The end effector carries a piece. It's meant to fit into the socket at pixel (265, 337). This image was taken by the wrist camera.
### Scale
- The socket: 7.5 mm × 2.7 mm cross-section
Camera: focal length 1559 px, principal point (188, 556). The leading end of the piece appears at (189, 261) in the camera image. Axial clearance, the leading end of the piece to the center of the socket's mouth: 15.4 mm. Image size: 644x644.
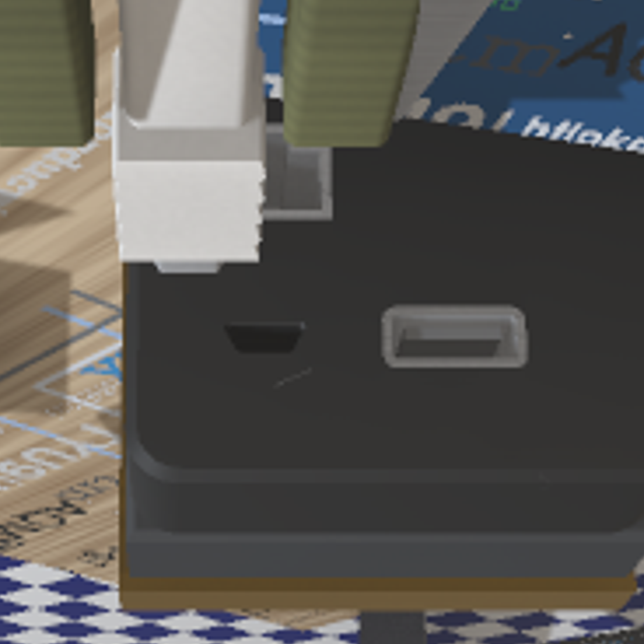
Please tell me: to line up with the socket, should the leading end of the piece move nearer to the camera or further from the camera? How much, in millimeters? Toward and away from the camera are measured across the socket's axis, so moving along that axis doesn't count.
Further, 0.4 mm
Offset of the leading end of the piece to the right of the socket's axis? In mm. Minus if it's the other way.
-7.5
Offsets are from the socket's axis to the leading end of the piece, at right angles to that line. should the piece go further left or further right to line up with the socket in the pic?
further right
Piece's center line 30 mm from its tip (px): (189, 56)
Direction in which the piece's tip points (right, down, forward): [0.00, 0.30, 0.95]
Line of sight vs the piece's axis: 28°
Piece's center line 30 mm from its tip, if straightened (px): (189, 54)
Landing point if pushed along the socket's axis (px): (188, 337)
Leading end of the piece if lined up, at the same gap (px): (273, 261)
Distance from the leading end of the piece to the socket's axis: 7.5 mm
